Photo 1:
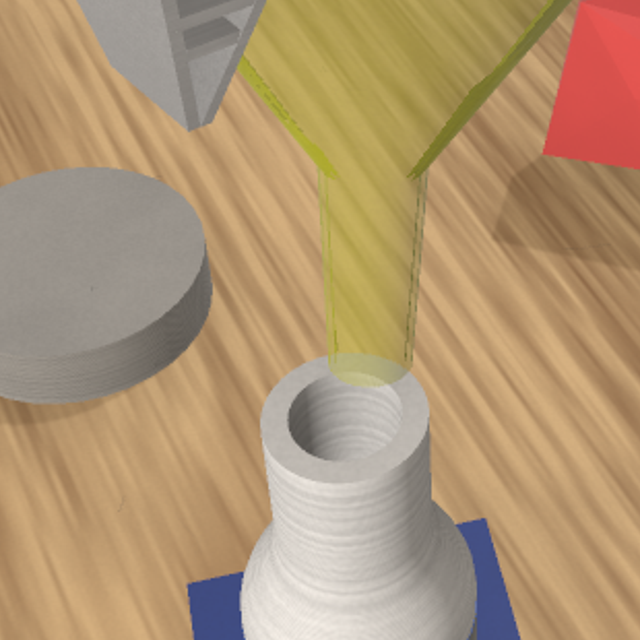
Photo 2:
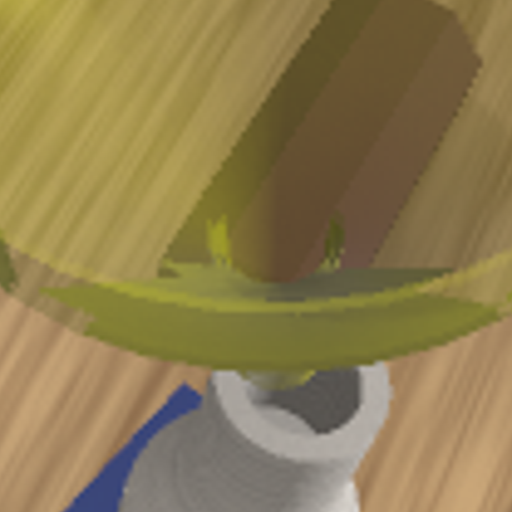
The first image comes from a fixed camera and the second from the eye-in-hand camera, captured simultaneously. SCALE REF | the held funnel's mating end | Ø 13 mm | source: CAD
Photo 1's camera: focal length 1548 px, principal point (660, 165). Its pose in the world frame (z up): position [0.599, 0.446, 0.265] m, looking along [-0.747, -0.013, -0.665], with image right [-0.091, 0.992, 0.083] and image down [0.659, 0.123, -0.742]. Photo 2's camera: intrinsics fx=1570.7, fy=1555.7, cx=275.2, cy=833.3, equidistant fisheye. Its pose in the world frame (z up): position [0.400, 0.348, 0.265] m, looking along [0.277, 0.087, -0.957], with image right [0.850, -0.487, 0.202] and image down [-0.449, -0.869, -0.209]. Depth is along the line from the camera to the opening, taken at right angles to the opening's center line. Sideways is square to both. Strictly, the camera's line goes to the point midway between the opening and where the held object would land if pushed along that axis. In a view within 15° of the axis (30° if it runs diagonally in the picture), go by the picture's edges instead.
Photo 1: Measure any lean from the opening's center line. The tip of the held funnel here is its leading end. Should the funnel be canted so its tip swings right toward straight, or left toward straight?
Right
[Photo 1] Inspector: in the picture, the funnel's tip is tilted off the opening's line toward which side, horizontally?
Left
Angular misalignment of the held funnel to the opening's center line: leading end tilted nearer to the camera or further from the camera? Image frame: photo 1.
Nearer
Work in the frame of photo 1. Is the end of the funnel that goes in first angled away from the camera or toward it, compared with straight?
toward
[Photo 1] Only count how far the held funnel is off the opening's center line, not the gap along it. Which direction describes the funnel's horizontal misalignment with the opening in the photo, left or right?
Right
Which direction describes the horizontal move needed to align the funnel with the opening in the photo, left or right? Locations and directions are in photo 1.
Left
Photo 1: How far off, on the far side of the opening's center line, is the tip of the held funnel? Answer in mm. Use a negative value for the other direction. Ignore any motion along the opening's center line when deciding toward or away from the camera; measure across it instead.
+3
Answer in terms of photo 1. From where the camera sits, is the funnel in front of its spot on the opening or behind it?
behind
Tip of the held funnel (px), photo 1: (370, 362)
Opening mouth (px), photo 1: (345, 415)
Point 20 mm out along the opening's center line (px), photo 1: (336, 308)
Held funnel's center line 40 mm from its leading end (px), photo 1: (374, 76)
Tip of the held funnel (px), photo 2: (275, 348)
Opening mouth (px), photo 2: (303, 381)
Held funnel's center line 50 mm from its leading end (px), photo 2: (275, 120)
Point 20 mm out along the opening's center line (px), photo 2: (344, 294)
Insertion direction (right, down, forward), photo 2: [-0.20, 0.21, 0.96]
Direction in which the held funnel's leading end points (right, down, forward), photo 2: [0.00, 0.10, 1.00]
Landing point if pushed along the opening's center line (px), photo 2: (264, 375)
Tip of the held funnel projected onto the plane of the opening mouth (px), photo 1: (372, 395)
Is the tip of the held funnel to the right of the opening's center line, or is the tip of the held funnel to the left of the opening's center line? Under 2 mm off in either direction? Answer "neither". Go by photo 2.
Left
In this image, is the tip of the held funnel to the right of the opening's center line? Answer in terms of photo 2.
No
